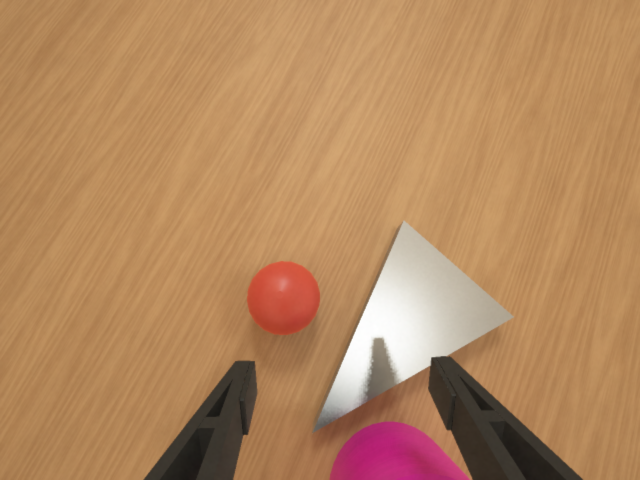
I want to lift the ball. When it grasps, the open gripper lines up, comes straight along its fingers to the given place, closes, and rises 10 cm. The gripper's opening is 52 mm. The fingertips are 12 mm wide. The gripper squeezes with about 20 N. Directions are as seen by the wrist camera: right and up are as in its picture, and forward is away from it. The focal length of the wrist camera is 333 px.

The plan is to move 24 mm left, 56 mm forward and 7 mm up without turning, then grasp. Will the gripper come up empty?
No

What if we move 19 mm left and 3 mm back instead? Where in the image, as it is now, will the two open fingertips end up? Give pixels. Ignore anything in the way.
(188, 381) and (367, 377)

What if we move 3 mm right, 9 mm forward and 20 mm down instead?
(270, 426) and (428, 423)

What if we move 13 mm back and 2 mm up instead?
(247, 388) and (445, 383)

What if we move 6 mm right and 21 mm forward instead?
(283, 353) and (425, 349)

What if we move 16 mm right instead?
(308, 376) and (481, 373)
